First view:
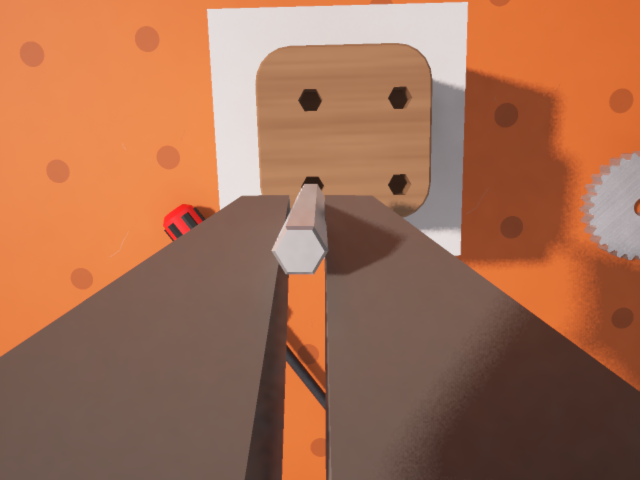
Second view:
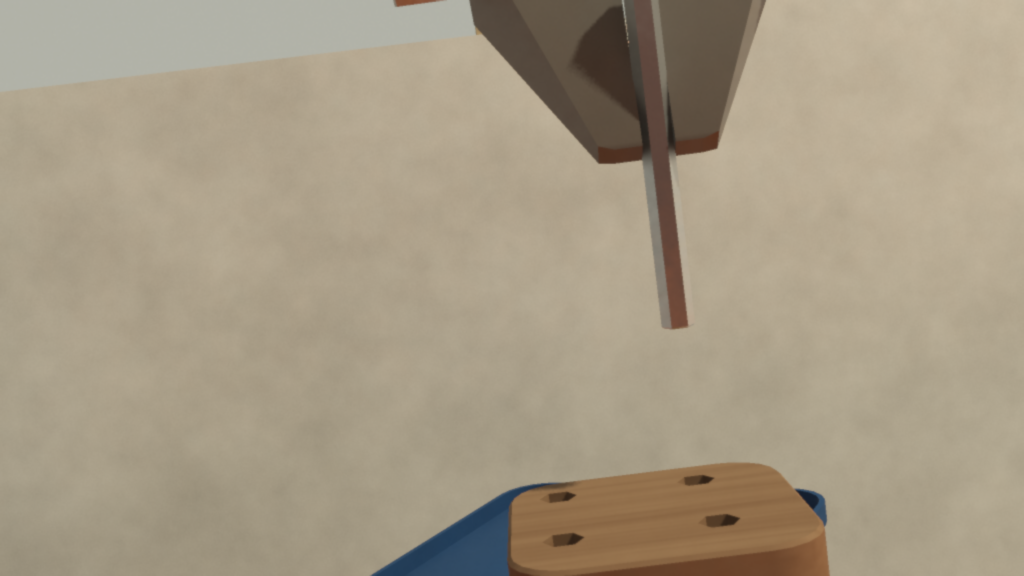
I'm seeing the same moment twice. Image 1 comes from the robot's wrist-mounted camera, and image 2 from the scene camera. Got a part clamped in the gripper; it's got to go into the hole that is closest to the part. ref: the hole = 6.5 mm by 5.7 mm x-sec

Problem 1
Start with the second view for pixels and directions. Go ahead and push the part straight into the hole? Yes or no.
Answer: Yes. It's lined up and straight, so push it straight in.
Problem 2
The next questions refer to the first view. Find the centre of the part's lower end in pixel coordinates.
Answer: (310, 195)
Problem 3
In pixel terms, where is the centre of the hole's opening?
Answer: (312, 186)
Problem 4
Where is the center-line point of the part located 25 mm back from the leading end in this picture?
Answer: (308, 208)
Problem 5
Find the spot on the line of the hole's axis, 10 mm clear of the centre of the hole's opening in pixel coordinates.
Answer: (312, 189)
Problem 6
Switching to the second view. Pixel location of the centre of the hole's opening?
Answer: (695, 480)
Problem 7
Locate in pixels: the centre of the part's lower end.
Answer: (678, 326)
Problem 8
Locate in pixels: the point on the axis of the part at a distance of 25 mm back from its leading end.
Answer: (661, 180)
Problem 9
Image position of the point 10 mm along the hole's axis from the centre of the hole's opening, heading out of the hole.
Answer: (689, 423)
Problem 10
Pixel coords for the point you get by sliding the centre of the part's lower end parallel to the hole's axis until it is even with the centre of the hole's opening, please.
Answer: (696, 480)
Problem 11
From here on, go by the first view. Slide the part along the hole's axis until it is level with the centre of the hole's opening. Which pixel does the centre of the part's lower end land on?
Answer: (312, 185)
